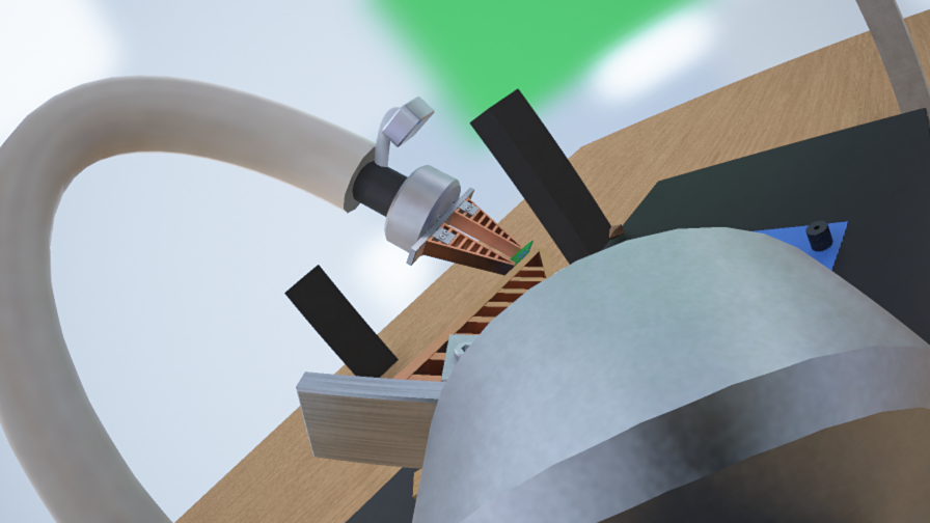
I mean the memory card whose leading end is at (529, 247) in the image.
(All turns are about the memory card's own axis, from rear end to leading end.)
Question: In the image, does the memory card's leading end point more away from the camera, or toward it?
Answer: Toward
